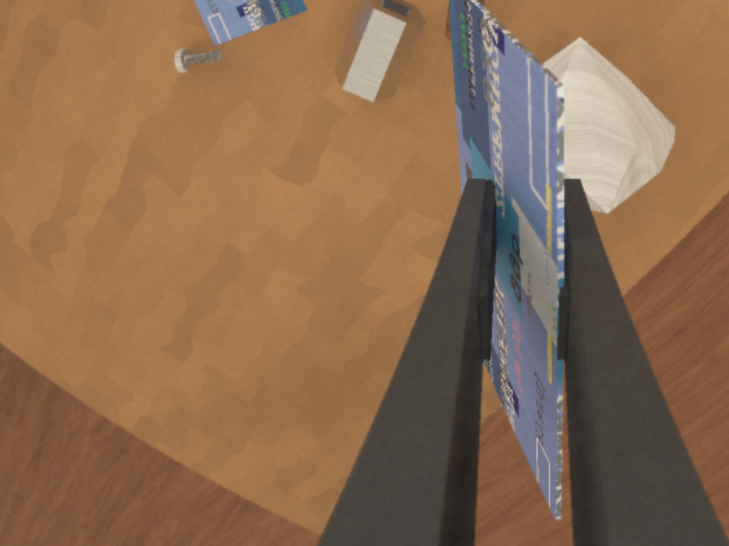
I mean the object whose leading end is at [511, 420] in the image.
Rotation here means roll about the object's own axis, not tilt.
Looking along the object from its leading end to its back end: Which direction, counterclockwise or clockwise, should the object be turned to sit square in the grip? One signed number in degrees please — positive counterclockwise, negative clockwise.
19
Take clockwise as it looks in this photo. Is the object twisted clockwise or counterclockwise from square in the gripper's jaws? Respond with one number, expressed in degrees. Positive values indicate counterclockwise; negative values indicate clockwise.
19
